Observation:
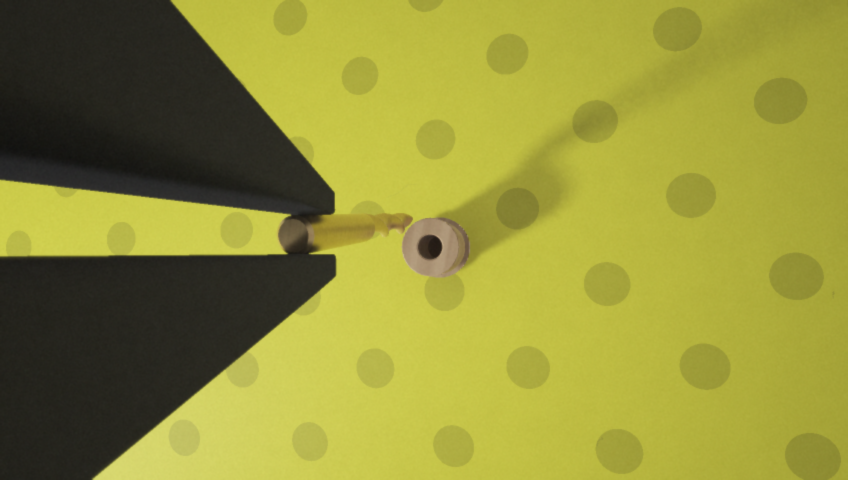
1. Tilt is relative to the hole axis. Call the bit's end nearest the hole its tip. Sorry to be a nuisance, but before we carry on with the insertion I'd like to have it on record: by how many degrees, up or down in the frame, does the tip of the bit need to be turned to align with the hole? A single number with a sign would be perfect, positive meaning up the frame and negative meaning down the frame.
-5°
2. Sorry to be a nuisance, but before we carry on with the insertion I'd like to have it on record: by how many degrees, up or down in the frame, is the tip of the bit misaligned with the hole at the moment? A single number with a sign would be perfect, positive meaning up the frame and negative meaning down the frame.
+5°
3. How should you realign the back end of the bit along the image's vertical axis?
Tilt it up
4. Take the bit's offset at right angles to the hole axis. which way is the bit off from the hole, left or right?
left
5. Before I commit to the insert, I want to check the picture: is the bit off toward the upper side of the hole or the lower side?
It's off toward the upper side in the picture.
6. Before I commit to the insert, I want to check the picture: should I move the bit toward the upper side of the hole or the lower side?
Move it toward the lower side in the picture.
